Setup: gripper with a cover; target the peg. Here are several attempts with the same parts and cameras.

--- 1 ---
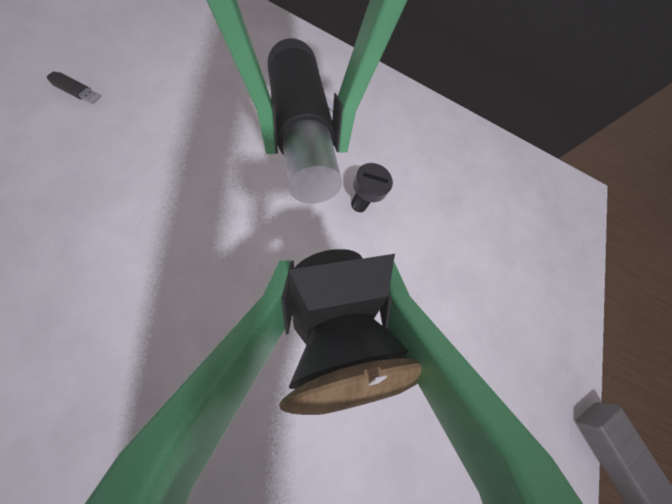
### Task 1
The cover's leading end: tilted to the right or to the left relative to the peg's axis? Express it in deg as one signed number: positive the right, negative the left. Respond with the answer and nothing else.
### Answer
-3

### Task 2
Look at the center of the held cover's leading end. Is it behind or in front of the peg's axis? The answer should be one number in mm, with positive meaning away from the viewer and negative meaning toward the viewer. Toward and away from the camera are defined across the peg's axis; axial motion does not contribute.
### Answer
6

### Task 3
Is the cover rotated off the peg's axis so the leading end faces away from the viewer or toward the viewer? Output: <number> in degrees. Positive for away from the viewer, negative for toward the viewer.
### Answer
2

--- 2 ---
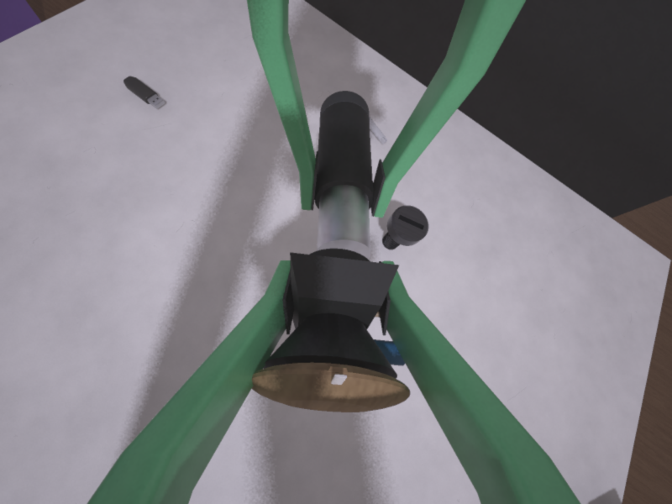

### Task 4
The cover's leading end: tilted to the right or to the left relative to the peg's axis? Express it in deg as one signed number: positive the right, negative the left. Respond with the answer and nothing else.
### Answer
3

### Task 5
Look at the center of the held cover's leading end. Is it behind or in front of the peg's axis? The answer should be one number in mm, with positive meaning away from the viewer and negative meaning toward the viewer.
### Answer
-7

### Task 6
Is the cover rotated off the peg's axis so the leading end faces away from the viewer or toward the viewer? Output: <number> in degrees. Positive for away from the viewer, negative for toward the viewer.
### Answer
5

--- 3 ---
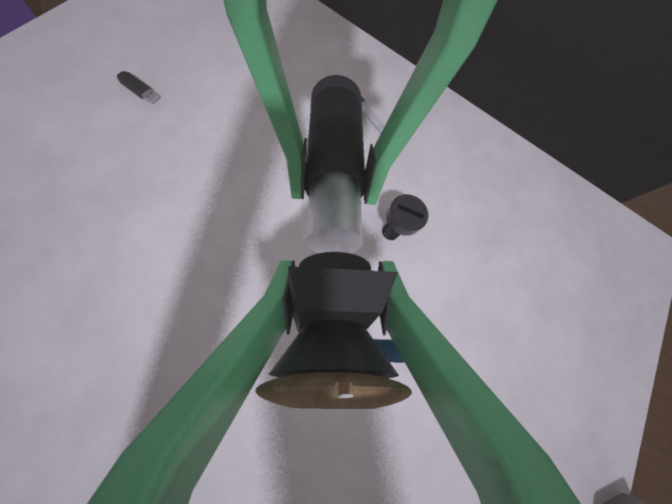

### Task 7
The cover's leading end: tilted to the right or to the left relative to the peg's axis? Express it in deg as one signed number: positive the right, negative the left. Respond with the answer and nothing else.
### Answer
0

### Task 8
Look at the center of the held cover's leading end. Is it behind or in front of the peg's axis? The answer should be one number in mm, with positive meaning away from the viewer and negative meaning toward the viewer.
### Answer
-2

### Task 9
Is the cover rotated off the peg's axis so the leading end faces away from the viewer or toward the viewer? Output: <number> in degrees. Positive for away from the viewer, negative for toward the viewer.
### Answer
0

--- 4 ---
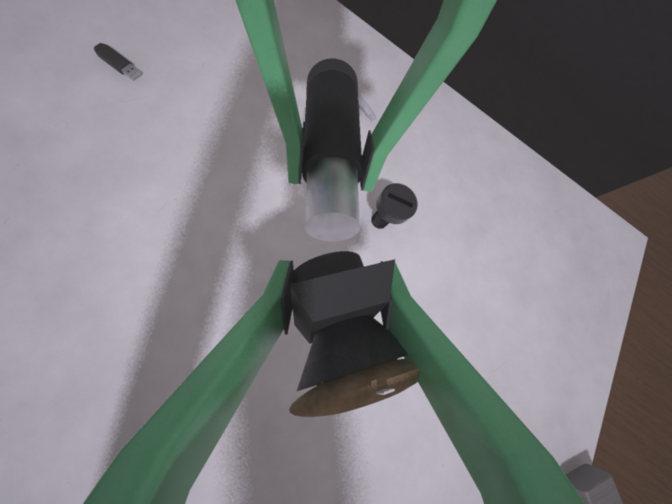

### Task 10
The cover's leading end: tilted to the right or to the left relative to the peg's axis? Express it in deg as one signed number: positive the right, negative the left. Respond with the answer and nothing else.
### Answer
-16

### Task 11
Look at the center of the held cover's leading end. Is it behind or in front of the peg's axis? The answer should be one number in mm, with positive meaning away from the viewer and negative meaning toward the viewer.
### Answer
-1

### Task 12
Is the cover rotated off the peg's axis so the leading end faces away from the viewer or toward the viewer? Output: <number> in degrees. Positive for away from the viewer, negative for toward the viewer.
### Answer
-1

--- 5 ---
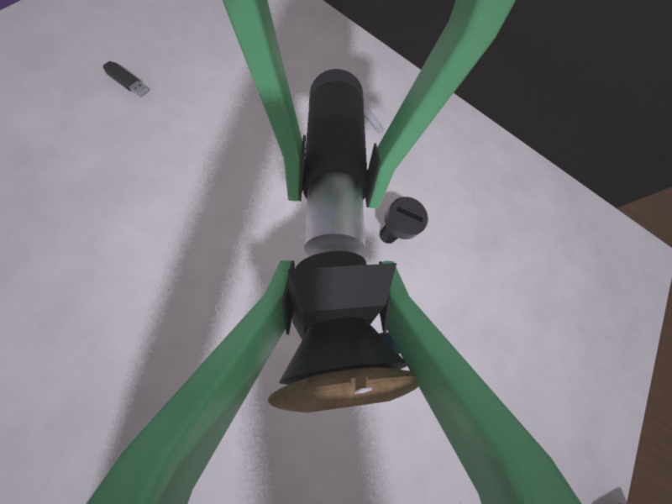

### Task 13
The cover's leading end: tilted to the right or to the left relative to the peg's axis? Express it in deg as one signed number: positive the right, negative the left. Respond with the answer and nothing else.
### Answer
-7

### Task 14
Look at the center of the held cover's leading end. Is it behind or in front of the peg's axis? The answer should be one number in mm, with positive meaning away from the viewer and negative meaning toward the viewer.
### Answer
6

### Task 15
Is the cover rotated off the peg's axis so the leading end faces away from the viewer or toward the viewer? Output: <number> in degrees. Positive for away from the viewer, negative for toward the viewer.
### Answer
1
